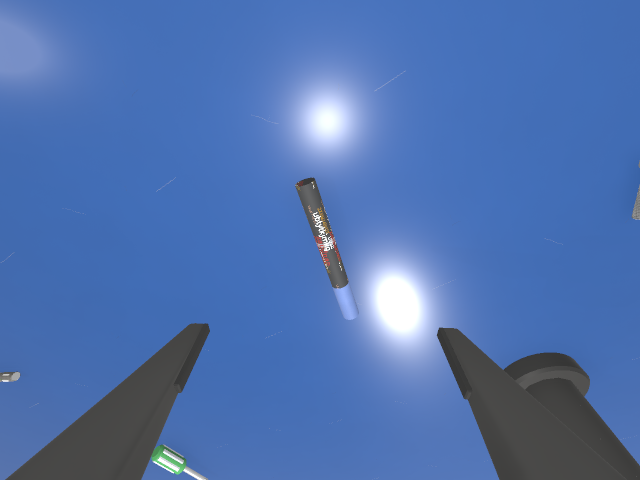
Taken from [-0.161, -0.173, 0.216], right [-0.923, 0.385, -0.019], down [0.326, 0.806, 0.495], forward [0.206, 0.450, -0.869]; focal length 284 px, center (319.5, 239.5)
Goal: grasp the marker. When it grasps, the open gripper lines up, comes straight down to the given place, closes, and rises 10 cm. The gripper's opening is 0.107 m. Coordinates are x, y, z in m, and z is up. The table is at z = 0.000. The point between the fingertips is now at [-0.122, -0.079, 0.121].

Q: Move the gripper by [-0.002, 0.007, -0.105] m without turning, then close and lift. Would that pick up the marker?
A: No.

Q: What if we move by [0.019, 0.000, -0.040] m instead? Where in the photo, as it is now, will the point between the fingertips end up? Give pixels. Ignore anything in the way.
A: [294, 285]

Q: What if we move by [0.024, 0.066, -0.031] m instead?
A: [327, 366]

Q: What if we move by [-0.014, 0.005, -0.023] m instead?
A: [350, 294]

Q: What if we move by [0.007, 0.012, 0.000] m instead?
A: [319, 348]

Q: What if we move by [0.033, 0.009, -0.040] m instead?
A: [280, 304]

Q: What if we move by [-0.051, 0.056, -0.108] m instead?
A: [404, 259]

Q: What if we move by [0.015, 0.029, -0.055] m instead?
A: [320, 301]

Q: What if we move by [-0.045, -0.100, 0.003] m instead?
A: [336, 45]
